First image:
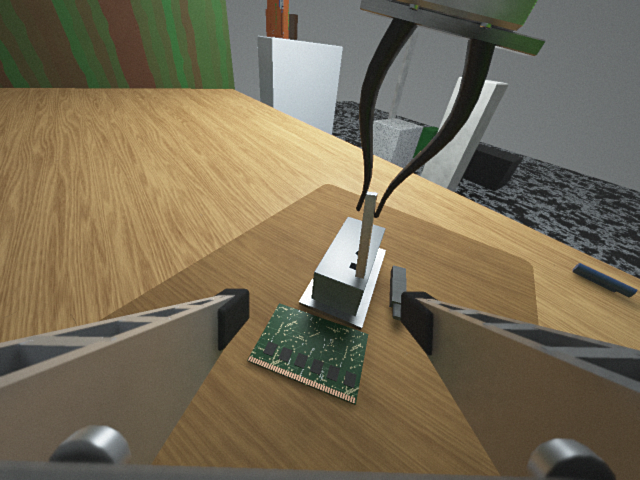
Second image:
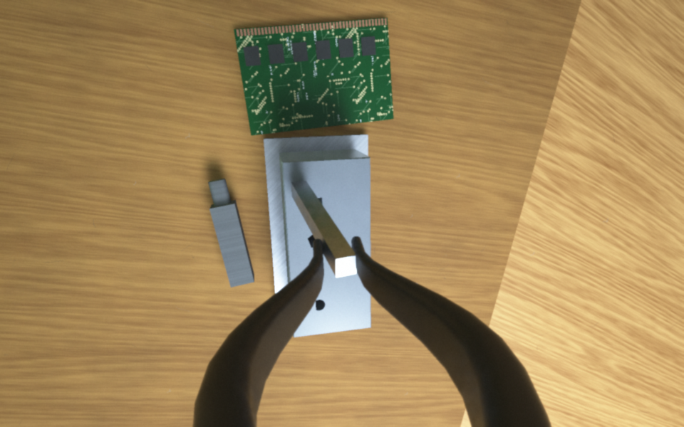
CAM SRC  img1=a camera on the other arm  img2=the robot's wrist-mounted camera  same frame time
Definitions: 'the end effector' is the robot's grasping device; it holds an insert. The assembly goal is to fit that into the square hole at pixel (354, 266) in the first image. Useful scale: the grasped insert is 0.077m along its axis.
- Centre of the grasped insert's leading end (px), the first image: (360, 275)
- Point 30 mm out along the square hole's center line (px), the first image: (360, 242)
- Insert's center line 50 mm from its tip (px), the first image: (367, 225)
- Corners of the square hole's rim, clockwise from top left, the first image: (351, 262), (359, 265), (357, 270), (349, 267)
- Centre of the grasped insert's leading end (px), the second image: (298, 188)
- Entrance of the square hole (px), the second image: (314, 205)
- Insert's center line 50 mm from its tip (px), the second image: (325, 232)
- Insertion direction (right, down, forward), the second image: [-0.19, -0.27, 0.95]
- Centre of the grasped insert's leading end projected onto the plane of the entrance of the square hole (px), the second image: (298, 187)
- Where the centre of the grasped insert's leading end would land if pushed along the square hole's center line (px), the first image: (359, 276)
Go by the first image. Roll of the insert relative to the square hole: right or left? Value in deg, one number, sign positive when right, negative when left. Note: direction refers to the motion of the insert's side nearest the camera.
1
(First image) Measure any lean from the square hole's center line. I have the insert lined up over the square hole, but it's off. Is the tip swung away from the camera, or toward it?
Toward the camera.
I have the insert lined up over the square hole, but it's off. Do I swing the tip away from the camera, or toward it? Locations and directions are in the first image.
Away from the camera.
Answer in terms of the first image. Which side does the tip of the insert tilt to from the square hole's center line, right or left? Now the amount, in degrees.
Right, 7°
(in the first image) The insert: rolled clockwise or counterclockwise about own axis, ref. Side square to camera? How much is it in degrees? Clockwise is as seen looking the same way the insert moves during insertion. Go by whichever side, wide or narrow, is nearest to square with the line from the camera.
Unclear from this view: probably between 30° clockwise and 10° counterclockwise. I'd look again from closer, or from another side.
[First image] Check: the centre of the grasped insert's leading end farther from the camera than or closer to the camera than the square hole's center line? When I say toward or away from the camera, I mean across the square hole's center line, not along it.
Closer
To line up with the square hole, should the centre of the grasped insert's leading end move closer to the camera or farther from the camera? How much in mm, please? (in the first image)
Farther, 11 mm
